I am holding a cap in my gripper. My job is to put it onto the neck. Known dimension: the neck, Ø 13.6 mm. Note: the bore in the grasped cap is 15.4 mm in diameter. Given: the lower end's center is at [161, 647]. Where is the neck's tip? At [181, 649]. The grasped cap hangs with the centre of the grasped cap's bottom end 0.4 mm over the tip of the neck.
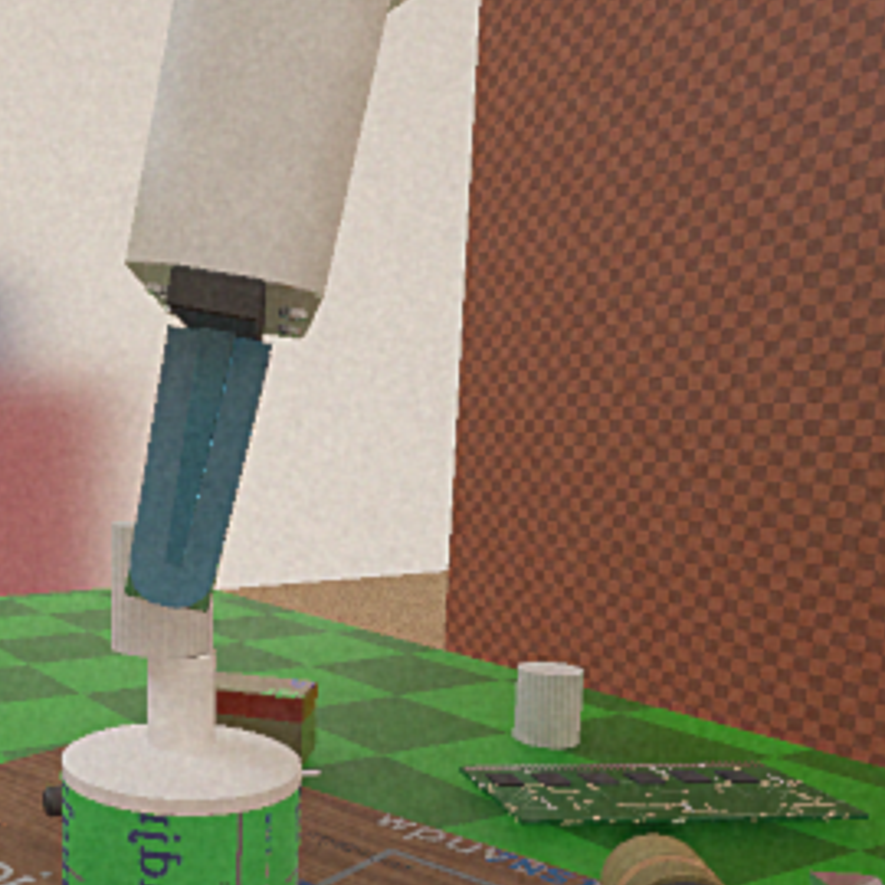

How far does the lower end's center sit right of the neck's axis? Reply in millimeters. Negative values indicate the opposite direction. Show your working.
Lower end at [161, 647], neck at [181, 649]
Gap along the axis ≈ 0.4 mm
Pushed straight on, it lands at [161, 649]
Its miss has a component of 20.0 px left
Scale that way ≈ 5.01 px/mm
Offset = 20.0 / 5.01 = 4.0 mm
Answer: -4.0
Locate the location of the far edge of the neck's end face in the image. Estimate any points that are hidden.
[181, 642]
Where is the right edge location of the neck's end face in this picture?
[215, 650]
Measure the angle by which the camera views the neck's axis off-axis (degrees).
78°
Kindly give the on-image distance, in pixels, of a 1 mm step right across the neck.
5.0
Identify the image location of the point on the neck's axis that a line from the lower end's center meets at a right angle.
[181, 648]
